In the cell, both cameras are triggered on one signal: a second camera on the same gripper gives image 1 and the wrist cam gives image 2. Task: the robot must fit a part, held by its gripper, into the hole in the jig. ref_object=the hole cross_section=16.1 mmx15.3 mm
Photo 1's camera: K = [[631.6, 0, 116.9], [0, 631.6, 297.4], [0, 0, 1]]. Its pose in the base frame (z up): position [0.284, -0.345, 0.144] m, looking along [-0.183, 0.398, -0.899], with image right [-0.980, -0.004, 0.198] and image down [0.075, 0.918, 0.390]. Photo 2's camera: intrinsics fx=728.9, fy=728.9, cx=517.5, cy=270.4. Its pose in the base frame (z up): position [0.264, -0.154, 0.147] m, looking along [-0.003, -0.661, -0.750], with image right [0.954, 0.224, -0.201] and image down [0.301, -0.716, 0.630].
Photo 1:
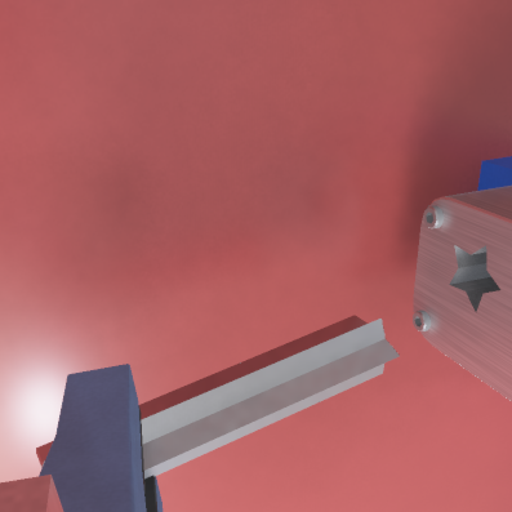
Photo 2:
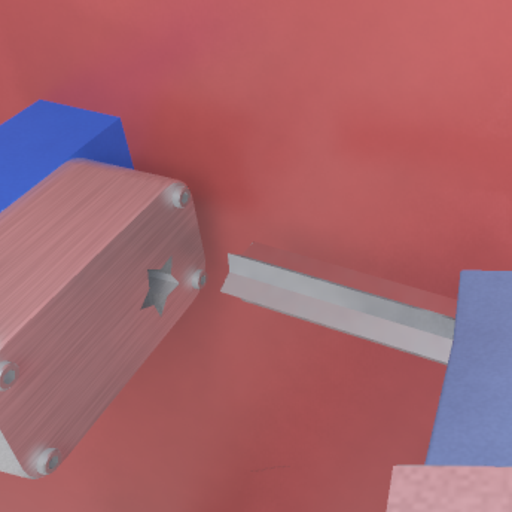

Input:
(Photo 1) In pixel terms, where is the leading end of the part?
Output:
(376, 341)
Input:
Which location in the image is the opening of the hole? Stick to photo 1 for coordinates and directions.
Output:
(472, 275)
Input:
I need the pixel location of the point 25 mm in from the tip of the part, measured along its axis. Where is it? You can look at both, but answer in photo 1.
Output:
(281, 382)
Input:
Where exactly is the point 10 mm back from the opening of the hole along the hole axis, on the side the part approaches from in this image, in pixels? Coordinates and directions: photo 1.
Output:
(431, 283)
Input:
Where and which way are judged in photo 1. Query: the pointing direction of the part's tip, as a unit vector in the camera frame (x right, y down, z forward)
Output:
[0.91, -0.33, 0.25]
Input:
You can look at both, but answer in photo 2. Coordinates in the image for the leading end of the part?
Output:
(240, 271)
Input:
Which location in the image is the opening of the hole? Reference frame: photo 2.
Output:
(160, 286)
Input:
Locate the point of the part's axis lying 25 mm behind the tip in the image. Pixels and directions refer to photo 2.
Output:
(332, 299)
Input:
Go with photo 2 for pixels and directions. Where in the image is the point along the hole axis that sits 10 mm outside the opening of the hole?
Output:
(198, 296)
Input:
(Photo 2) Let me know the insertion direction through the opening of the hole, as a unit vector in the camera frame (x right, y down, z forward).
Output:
[-0.97, -0.22, 0.07]
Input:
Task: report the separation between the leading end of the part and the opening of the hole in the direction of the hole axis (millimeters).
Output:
22.3
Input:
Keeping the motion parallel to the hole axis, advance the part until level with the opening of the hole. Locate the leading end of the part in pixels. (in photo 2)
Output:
(150, 249)
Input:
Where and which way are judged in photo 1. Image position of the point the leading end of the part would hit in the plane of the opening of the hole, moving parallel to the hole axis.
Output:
(465, 323)
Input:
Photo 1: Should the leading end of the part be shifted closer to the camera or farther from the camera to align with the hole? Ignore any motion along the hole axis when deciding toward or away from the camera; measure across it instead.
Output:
closer
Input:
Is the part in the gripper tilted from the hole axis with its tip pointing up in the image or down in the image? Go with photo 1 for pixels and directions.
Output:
up
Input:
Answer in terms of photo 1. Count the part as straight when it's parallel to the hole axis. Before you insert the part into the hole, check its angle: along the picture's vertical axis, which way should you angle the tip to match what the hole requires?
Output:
Down
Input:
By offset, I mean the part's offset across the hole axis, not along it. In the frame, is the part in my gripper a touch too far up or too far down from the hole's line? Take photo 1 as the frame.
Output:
down
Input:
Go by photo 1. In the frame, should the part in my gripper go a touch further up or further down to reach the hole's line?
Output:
up
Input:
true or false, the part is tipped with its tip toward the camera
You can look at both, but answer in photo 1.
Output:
false
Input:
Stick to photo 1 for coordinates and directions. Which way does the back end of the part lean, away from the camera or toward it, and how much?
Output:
Toward the camera, 5.5 degrees.
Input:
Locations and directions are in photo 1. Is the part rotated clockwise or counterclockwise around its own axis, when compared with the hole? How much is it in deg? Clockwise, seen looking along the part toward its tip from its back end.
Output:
0.5° counterclockwise
